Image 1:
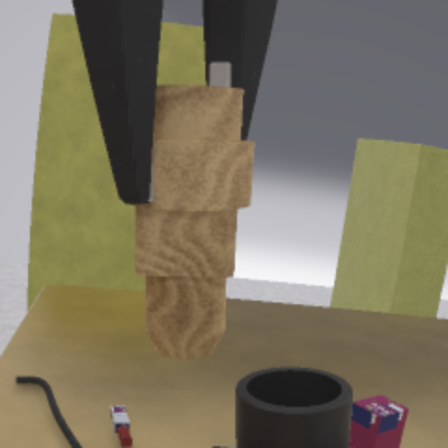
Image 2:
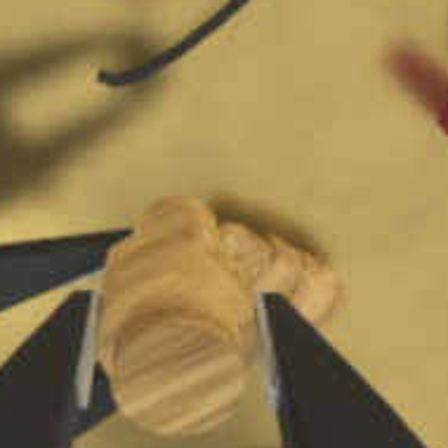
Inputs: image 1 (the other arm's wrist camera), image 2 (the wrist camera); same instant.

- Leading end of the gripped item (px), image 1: (184,349)
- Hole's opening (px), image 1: (294,387)
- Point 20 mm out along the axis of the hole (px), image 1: (296,306)
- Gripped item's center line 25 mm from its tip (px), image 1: (186,257)
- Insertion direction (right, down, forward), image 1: [-0.02, 0.94, 0.34]
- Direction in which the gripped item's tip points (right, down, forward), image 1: [-0.06, 0.93, 0.35]
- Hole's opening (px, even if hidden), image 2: (160,333)
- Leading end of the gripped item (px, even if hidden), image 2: (175,224)
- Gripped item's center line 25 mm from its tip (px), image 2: (176,271)
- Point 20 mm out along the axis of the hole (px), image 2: (159,372)
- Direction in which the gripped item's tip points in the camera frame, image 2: [0.01, -0.37, 0.93]
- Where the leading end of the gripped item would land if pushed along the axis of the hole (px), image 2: (175,220)
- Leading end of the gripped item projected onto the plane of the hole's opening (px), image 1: (184,358)
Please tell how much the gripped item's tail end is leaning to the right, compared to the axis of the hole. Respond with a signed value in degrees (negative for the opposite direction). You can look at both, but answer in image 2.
0
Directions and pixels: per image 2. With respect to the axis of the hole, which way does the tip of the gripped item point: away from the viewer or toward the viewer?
Toward
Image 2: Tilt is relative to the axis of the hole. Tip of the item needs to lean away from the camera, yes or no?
Yes
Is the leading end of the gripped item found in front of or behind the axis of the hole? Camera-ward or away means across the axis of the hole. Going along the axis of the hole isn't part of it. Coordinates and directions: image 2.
In front
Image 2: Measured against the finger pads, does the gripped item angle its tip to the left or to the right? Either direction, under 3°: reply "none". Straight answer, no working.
none
